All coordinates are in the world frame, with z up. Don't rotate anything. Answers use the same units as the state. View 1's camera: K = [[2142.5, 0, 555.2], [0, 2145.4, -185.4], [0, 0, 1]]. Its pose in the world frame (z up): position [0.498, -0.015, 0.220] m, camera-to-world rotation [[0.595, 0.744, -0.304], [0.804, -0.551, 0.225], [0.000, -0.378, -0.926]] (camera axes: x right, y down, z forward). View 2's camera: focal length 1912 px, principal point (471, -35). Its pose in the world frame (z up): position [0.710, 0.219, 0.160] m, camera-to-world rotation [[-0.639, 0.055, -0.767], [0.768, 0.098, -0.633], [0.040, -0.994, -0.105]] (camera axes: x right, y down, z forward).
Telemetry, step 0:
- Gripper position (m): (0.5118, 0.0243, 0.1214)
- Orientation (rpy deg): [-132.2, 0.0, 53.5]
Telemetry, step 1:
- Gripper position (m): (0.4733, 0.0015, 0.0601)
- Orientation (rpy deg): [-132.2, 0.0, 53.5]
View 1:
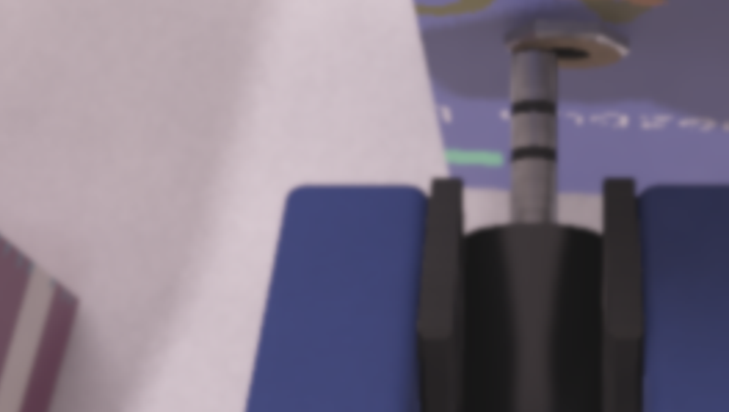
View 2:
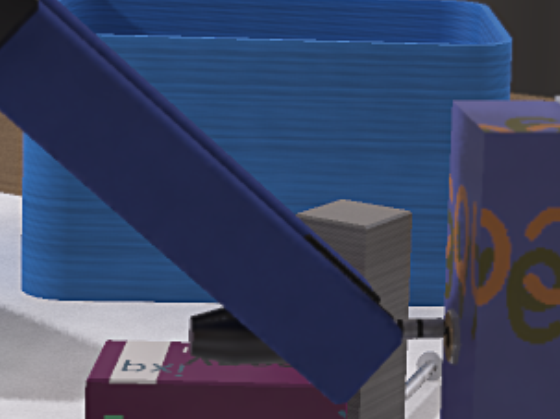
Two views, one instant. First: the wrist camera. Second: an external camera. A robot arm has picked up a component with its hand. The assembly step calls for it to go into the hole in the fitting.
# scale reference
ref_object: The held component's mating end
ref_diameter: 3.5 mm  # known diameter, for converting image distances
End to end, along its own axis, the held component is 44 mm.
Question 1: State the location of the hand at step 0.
(0.5118, 0.0243, 0.1214)
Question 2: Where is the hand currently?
(0.4733, 0.0015, 0.0601)
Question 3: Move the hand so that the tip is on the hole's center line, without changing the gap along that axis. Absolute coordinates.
(0.4748, 0.0034, 0.0592)
